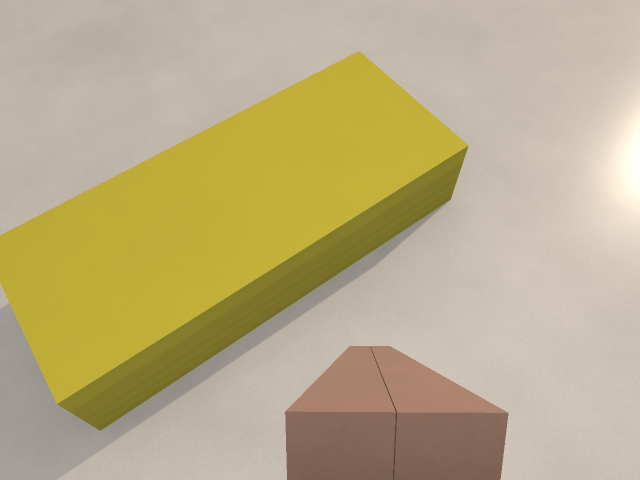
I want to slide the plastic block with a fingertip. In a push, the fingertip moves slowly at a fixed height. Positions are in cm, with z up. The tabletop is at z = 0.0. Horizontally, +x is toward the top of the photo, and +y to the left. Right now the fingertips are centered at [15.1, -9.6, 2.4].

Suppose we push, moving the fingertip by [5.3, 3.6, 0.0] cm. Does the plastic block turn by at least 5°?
No.

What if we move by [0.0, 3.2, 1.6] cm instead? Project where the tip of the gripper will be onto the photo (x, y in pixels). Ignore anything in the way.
[229, 350]

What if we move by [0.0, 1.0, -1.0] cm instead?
[327, 383]
